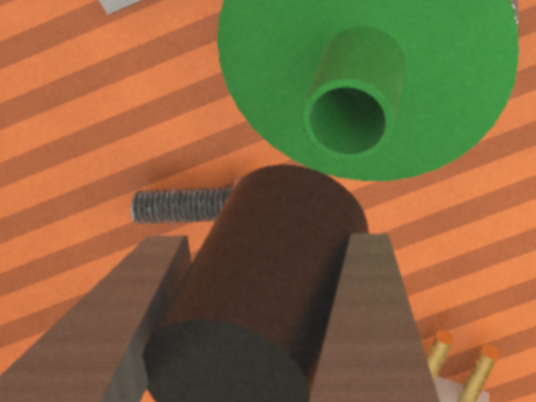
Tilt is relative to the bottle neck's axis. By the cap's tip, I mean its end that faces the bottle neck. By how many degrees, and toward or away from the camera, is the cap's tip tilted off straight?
8 degrees, toward the camera.

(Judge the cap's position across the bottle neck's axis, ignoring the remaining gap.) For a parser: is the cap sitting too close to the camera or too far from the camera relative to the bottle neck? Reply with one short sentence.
It is too close to the camera.

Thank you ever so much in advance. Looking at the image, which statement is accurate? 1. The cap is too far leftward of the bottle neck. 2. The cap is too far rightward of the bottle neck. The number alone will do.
1

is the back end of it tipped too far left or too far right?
left

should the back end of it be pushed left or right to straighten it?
right
